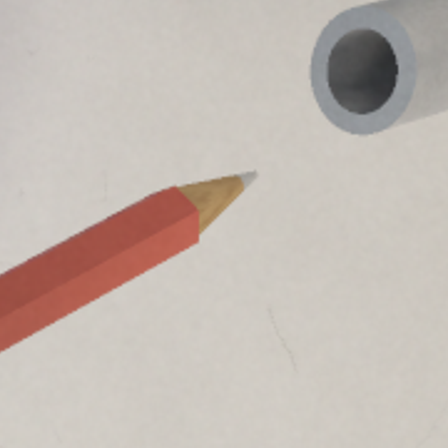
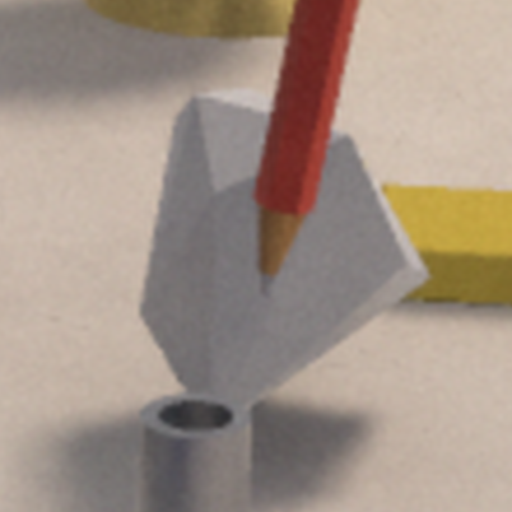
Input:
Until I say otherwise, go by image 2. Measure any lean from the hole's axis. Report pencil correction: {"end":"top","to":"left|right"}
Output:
{"end":"top","to":"left"}
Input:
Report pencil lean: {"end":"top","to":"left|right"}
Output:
{"end":"top","to":"right"}
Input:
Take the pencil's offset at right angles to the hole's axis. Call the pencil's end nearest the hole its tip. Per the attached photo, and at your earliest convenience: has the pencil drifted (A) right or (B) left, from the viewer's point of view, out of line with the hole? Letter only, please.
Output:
A
